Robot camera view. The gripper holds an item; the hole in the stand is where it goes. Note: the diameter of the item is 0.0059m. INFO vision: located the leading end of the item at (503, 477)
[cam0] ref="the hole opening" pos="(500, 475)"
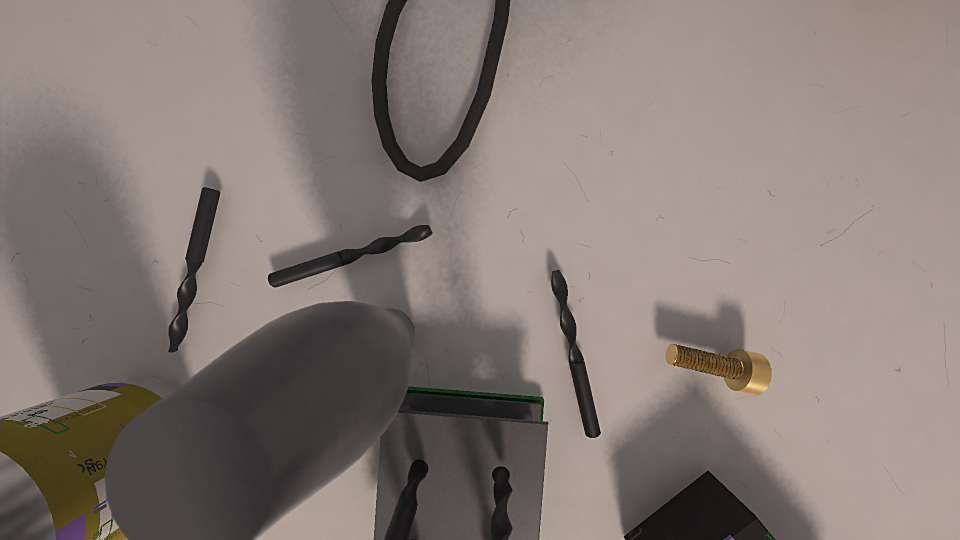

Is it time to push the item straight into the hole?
No. Tilt the item's tail end 4 degrees right and 4 degrees to the near side, pivoting on its leading end. Move the item 1 mm left and 2 mm to the far side. Then slide it straight in.
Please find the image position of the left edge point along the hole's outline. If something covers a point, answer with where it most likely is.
(491, 475)
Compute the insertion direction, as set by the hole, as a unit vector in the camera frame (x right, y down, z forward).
[0.02, -0.03, 1.00]
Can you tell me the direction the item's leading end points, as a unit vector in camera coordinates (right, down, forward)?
[0.08, -0.11, 0.99]
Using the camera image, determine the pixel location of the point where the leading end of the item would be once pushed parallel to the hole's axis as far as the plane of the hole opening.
(502, 469)
